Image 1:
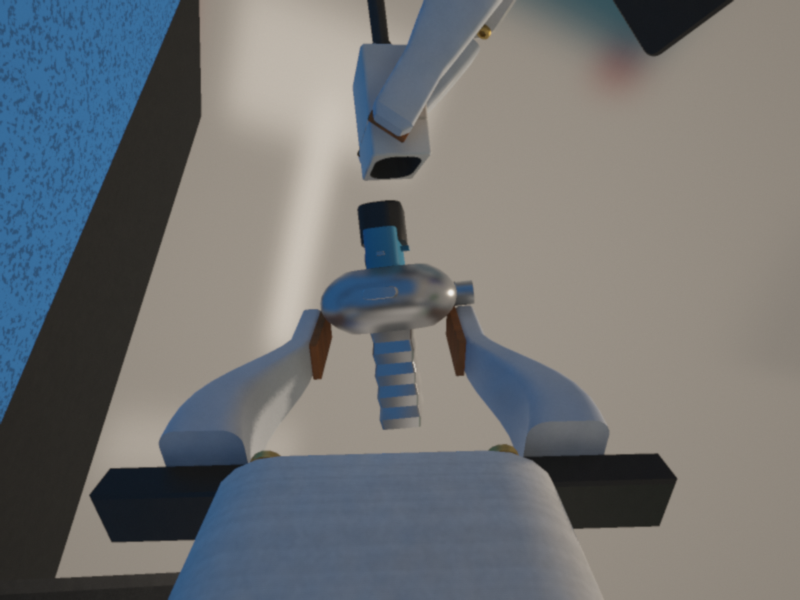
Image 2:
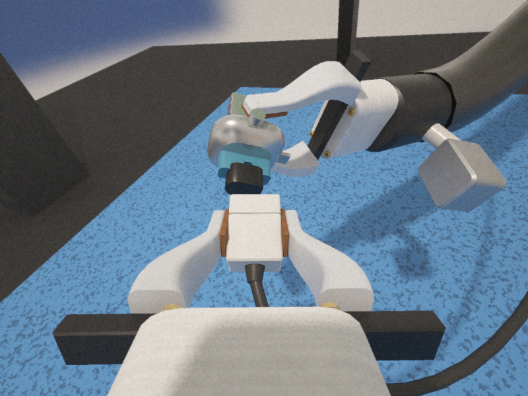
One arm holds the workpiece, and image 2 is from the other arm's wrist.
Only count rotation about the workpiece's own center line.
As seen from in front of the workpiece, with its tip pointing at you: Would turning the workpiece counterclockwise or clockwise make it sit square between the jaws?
counterclockwise

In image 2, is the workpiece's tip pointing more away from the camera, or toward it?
toward

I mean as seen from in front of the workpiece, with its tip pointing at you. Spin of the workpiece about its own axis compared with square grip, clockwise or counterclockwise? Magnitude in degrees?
6° clockwise
